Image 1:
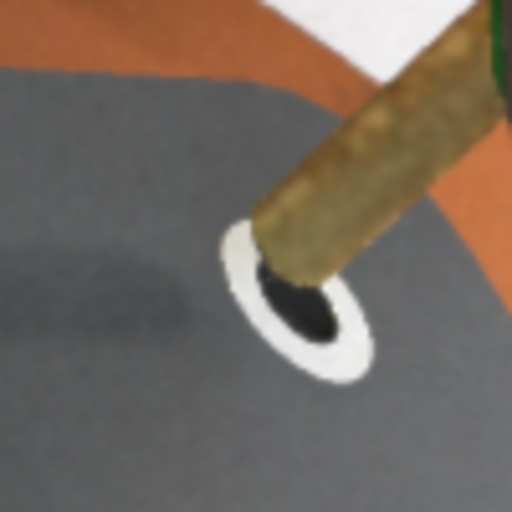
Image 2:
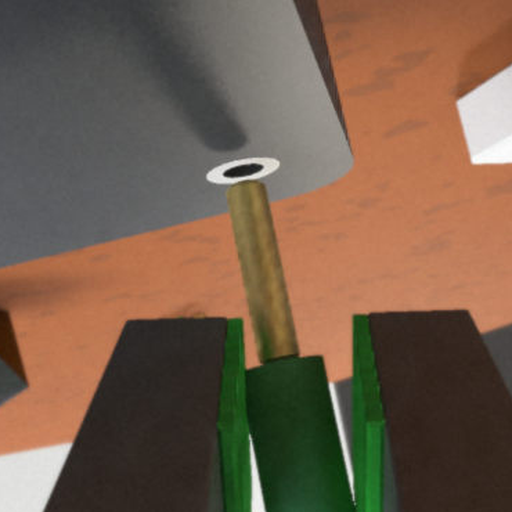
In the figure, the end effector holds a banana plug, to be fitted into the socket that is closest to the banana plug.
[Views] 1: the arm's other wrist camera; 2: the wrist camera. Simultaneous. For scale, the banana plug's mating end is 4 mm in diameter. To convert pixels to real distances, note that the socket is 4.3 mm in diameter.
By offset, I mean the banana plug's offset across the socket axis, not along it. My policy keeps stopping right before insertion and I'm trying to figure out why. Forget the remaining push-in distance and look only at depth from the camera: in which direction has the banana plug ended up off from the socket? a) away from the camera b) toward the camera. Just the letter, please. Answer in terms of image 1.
b

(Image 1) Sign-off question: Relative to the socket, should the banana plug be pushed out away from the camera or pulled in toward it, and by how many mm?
Out away from the camera, 3.1 mm
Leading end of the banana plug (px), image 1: (279, 253)
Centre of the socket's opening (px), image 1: (297, 300)
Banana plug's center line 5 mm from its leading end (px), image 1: (367, 172)
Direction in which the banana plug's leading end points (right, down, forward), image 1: [-0.68, 0.66, 0.32]
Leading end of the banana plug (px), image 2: (244, 183)
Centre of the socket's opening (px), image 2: (243, 170)
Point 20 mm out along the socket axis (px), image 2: (281, 362)
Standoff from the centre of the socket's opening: 2.5 mm
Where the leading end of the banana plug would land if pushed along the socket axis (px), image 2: (239, 160)
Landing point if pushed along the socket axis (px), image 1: (236, 292)

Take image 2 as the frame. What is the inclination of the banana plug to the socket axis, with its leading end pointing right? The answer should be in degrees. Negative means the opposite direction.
0.0
